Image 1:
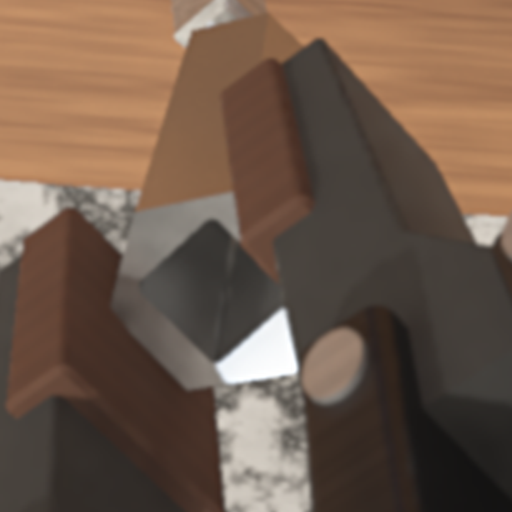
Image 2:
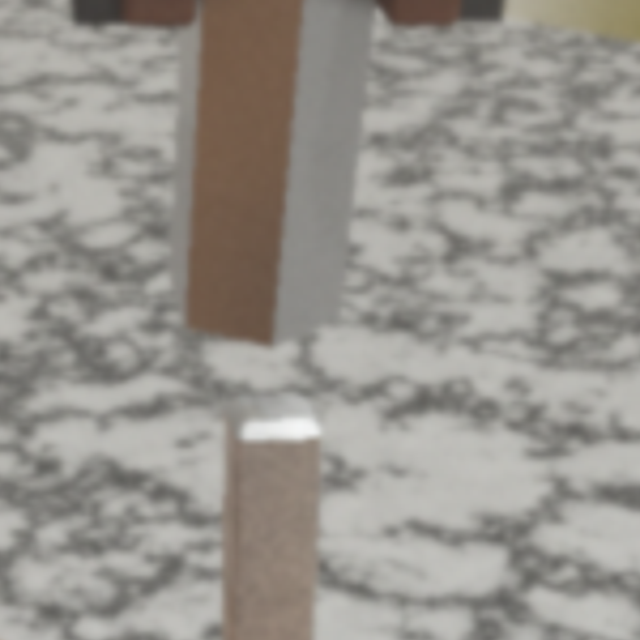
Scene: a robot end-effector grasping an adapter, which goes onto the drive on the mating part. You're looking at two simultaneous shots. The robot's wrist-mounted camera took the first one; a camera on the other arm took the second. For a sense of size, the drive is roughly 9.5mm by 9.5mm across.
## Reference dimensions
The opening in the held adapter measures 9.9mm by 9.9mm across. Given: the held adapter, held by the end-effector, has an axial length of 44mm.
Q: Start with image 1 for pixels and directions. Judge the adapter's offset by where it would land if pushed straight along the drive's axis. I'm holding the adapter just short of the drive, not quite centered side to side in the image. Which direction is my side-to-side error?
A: Rightward.

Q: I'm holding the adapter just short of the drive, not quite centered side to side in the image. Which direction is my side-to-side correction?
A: Leftward.

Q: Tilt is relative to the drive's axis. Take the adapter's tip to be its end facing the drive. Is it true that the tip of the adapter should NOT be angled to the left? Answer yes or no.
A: no

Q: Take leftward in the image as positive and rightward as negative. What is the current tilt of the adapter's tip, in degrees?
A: -8.1°

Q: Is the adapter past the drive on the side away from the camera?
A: No

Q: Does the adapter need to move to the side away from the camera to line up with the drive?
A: Yes

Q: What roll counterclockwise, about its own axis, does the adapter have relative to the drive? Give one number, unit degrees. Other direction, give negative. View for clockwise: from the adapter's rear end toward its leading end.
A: 2.7

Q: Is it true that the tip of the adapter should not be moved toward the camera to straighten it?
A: No
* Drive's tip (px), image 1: (224, 41)
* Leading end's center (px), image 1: (249, 85)
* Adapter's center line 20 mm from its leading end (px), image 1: (236, 162)
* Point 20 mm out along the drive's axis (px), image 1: (239, 133)
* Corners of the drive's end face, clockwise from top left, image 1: (181, 41), (226, 3), (267, 41), (223, 79)
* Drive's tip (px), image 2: (273, 408)
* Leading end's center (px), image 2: (253, 298)
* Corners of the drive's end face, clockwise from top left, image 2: (231, 396), (301, 392), (315, 421), (243, 425)
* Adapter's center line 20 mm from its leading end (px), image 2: (266, 130)
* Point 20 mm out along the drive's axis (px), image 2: (277, 232)
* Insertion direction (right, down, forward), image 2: [-0.02, 0.90, 0.44]
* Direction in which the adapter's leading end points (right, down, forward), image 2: [-0.07, 0.77, 0.64]
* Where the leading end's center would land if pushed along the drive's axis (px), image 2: (251, 409)
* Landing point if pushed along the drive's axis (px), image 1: (239, 30)

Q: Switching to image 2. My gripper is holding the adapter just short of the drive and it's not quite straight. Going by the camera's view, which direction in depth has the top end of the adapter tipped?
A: Toward the camera

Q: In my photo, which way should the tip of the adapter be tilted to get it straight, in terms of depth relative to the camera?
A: Toward the camera

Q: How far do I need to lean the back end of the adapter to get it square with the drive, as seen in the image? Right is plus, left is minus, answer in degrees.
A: -3.0°

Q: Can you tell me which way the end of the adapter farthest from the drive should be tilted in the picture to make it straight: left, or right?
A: Left
